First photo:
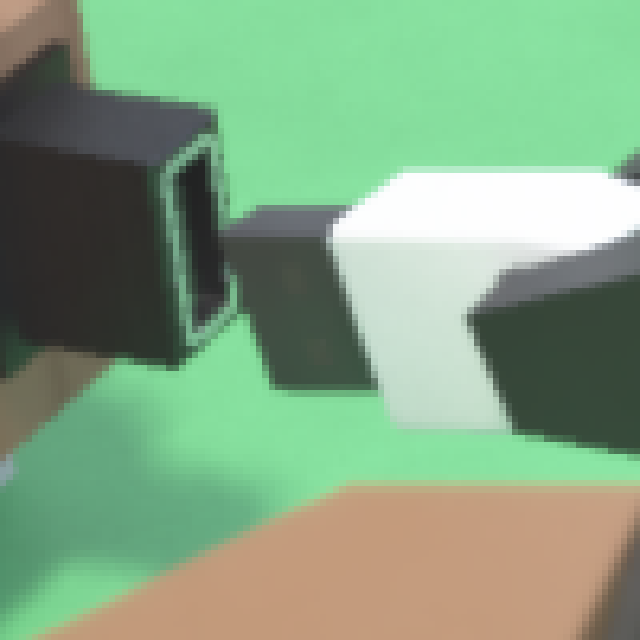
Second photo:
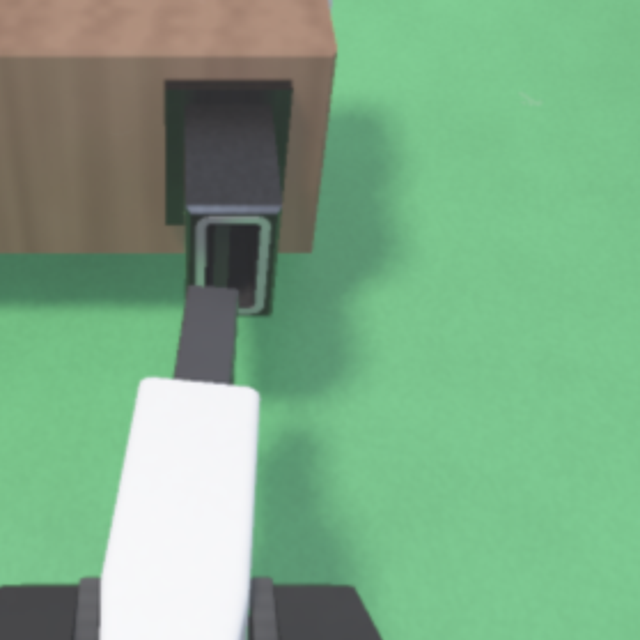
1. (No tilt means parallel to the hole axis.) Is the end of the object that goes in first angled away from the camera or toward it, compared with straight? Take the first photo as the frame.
away

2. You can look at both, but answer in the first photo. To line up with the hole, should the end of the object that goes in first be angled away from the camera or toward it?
toward

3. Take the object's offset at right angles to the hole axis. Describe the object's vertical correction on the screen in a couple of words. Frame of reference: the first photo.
Move it up

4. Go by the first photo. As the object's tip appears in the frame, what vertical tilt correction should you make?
Tip tilted up

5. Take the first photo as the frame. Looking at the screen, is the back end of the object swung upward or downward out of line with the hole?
upward

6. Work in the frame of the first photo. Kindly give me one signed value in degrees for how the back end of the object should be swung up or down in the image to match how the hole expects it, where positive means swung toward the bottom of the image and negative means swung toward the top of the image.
+6.8°
